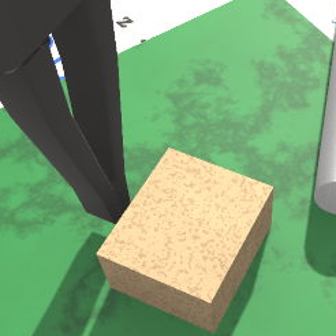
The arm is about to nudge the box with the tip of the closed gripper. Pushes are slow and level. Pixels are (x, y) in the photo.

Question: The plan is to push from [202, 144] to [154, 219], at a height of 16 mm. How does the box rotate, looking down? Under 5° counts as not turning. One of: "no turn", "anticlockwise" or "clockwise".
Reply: anticlockwise
